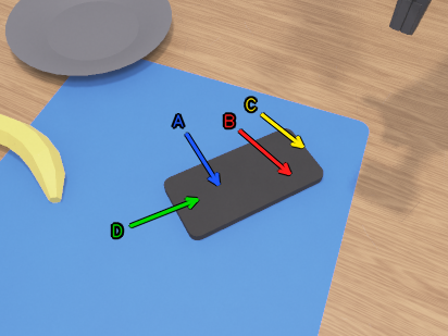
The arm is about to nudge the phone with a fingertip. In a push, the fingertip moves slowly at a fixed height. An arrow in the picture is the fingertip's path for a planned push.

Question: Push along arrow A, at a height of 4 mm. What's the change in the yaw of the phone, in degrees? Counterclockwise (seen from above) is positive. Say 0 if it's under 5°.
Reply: 22
